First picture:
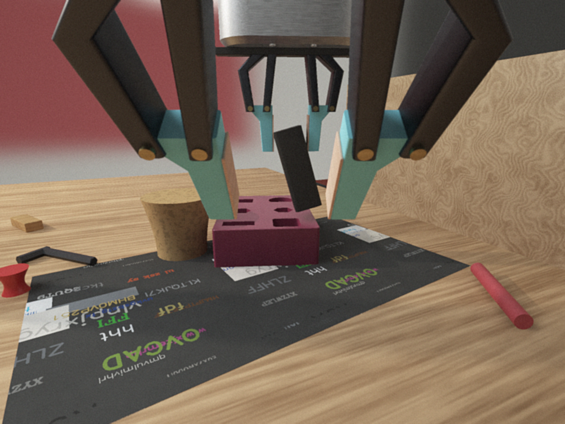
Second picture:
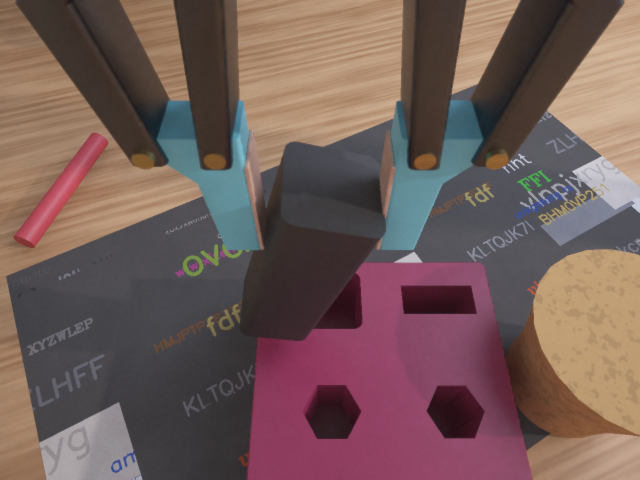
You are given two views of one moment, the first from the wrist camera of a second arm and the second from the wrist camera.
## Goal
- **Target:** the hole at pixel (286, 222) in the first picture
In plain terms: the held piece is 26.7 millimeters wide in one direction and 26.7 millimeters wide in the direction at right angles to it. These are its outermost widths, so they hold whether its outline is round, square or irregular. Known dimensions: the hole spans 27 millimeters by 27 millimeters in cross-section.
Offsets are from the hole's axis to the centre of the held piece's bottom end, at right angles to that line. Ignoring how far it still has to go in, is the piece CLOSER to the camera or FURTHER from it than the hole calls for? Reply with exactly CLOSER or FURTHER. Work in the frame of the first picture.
FURTHER
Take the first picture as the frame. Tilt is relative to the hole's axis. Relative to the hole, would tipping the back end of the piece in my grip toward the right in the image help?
Yes
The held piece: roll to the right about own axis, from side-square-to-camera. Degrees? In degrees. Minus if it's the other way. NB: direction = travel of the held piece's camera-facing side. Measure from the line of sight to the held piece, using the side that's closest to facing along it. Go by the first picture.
4
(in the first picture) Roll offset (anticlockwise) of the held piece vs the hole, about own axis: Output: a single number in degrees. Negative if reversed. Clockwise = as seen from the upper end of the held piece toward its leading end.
0
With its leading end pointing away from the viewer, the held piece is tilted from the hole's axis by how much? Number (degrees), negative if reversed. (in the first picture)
1
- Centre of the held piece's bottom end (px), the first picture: (307, 205)
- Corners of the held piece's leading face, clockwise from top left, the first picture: (293, 206), (317, 199), (322, 205), (296, 212)
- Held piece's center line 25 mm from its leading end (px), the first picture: (301, 182)
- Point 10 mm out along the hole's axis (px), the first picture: (286, 212)
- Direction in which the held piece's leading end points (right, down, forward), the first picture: [0.27, 0.92, 0.26]
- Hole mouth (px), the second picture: (330, 299)
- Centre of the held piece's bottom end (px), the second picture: (275, 306)
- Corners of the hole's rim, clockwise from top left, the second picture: (300, 272), (359, 272), (363, 329), (298, 329)
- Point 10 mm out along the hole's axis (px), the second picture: (330, 289)
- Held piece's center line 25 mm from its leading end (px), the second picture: (289, 278)
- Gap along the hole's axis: 14.0 mm
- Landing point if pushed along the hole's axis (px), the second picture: (278, 319)
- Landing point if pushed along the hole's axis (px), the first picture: (307, 219)
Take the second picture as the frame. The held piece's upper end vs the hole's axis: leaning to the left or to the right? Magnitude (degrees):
Right, 16°
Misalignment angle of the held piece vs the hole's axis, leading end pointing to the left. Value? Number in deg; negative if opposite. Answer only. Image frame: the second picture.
16
